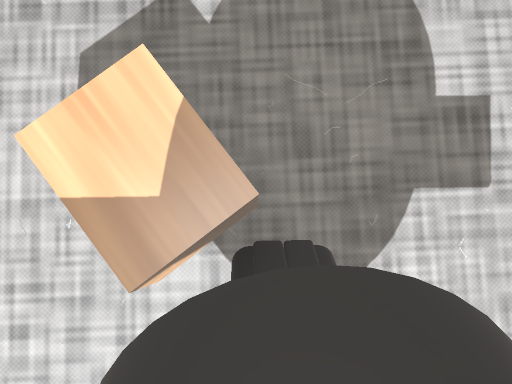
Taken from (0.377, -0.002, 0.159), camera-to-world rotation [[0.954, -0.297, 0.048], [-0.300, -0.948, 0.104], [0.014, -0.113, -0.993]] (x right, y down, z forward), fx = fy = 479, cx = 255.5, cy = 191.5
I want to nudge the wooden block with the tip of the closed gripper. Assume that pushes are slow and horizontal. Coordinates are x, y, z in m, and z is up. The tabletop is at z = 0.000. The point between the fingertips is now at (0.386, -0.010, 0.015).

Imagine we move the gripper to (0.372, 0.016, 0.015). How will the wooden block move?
It slides, and turns counterclockwise by about 5° (seen from above).
